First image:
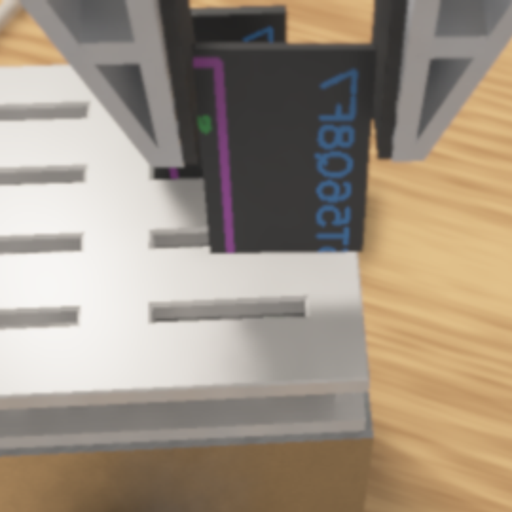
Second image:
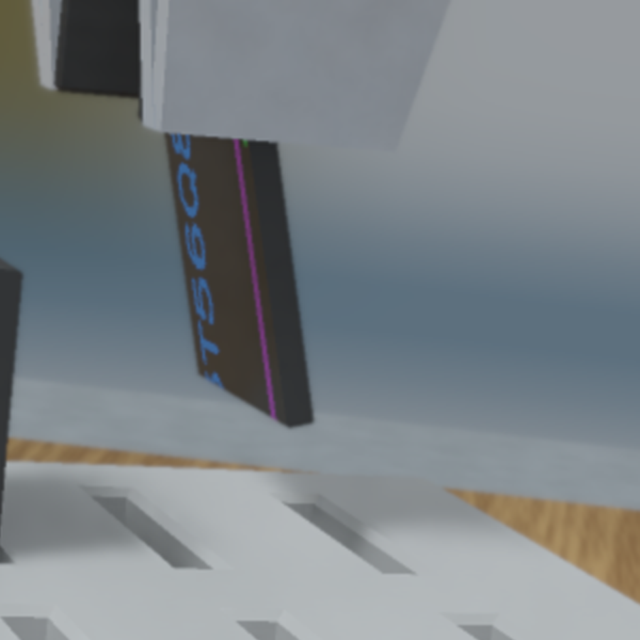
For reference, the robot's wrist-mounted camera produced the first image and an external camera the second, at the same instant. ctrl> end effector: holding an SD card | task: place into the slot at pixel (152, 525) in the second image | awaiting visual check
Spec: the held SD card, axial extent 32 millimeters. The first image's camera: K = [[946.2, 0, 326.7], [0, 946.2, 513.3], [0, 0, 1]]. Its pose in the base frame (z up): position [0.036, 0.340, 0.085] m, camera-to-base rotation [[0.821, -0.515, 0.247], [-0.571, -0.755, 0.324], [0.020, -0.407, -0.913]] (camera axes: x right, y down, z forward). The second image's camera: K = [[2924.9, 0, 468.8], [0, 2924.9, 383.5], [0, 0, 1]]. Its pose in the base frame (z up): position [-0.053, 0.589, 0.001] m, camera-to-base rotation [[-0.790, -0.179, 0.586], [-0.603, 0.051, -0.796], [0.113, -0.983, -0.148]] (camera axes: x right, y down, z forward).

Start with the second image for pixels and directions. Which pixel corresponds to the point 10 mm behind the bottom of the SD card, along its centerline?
(236, 269)
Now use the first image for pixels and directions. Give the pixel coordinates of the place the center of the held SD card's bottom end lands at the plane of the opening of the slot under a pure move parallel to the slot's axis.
(287, 281)
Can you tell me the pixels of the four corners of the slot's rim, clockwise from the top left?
(152, 232), (300, 226), (301, 240), (152, 246)
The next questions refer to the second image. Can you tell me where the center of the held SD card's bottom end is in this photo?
(253, 399)
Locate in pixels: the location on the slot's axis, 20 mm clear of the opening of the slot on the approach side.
(179, 248)
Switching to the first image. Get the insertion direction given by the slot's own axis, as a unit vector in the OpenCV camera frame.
[-0.02, 0.41, 0.91]
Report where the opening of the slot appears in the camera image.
(226, 236)
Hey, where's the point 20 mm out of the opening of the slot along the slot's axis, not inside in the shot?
(216, 145)
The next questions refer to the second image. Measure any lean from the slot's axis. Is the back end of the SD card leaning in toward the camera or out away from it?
toward
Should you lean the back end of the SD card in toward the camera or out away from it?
away
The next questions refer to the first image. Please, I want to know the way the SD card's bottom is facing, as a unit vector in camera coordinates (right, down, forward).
[-0.03, 0.61, 0.79]
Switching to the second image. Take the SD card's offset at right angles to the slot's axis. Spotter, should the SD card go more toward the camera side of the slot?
Yes
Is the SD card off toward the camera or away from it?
away
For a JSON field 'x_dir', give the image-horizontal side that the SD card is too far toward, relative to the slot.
right
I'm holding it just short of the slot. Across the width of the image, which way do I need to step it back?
To the left.
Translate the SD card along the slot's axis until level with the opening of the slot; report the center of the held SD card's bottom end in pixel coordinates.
(243, 500)
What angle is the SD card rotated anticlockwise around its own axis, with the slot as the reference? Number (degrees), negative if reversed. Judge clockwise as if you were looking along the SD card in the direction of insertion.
-1
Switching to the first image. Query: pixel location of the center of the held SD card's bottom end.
(286, 249)
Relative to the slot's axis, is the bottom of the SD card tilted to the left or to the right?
Left
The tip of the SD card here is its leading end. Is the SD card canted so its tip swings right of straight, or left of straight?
Left
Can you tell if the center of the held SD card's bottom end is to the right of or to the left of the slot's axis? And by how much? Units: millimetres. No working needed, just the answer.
10 mm right
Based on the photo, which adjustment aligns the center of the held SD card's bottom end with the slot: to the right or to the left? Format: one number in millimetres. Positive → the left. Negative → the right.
10
